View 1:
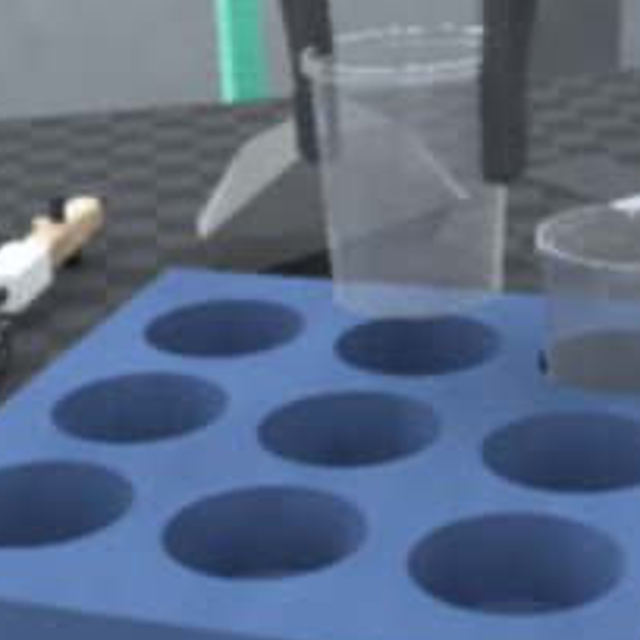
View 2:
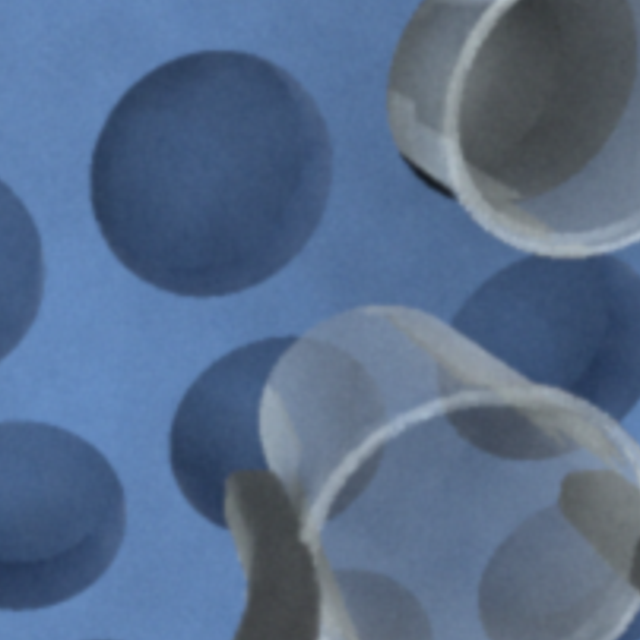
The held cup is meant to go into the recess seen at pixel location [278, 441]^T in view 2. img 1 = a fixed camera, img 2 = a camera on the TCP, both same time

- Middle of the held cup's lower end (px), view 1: [418, 292]
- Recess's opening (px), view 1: [349, 427]
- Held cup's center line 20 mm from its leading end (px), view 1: [413, 180]
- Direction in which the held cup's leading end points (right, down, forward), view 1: [0.07, 0.85, 0.52]
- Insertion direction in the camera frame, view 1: [0.06, 0.83, 0.55]
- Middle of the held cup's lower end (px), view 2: [370, 412]
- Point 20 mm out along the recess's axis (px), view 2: [309, 496]
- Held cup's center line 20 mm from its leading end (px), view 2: [414, 471]
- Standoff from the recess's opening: 22.7 mm
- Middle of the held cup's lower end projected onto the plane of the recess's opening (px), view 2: [326, 357]
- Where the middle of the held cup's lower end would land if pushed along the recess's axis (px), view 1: [419, 408]
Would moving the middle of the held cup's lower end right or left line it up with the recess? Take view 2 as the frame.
Left
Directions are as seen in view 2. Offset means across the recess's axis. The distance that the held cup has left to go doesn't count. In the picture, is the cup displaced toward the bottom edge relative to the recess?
No
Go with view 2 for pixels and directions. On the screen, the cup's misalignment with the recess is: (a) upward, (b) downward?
(a) upward
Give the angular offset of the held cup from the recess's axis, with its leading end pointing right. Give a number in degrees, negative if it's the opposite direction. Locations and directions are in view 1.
1.0
